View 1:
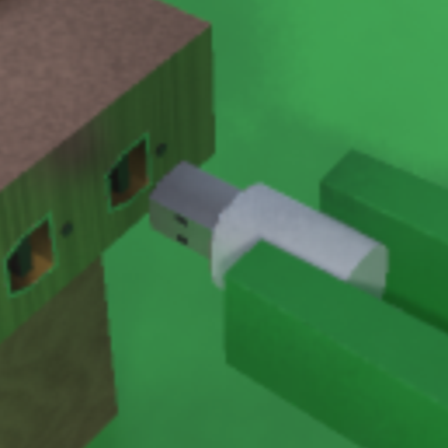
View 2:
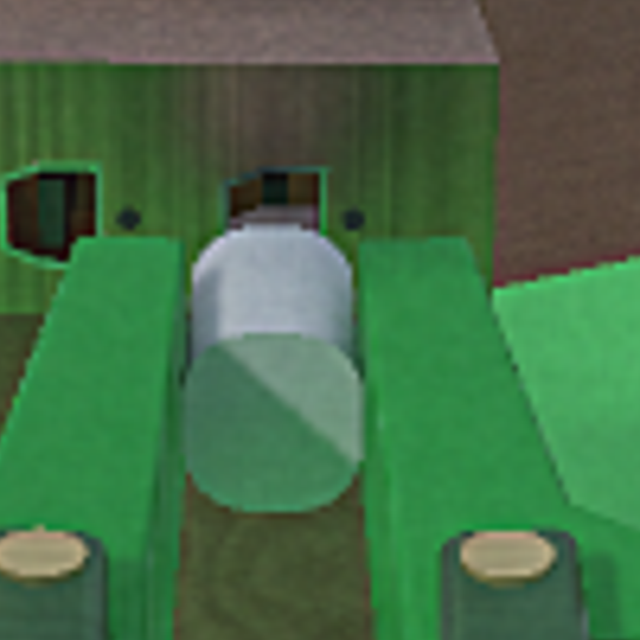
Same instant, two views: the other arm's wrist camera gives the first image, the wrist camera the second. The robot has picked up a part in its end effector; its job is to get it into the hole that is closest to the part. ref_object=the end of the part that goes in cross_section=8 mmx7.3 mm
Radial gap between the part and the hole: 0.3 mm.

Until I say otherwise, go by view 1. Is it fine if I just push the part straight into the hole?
Yes. It's lined up and straight, so slide it straight in.
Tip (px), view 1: [165, 197]
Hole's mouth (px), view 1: [128, 175]
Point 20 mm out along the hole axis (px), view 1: [246, 236]
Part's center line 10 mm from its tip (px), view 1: [225, 227]
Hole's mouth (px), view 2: [274, 219]
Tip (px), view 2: [272, 249]
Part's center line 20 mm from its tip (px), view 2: [272, 353]
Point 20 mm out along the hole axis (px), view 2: [274, 314]
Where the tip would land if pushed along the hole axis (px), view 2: [272, 220]
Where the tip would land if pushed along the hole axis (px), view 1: [127, 177]
